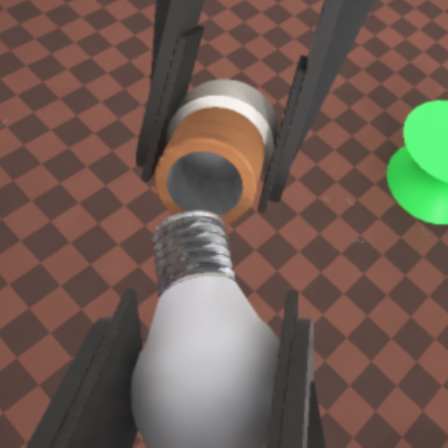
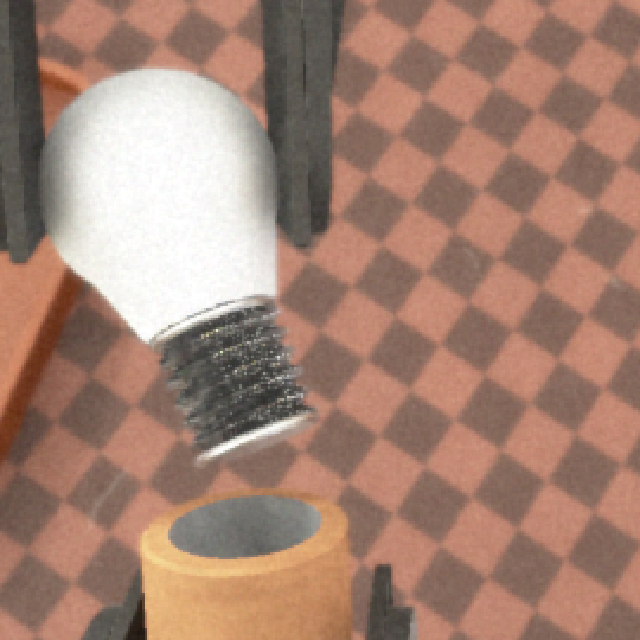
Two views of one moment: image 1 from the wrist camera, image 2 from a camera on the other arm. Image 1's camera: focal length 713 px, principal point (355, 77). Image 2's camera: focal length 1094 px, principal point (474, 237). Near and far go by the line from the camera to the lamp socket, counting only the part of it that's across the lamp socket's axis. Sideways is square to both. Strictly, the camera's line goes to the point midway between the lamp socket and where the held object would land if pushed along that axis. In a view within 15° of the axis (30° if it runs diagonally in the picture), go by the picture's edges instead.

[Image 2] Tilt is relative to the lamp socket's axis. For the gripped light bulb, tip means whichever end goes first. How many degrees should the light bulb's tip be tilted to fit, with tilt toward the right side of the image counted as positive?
-18°
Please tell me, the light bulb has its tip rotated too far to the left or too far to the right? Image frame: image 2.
Too far to the right.
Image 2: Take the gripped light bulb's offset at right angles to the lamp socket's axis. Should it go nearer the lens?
Yes
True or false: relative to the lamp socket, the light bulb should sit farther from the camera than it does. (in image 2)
False
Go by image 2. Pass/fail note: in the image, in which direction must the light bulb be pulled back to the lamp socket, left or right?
Left
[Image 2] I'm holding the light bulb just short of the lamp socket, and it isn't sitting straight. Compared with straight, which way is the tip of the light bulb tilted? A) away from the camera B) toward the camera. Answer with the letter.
B
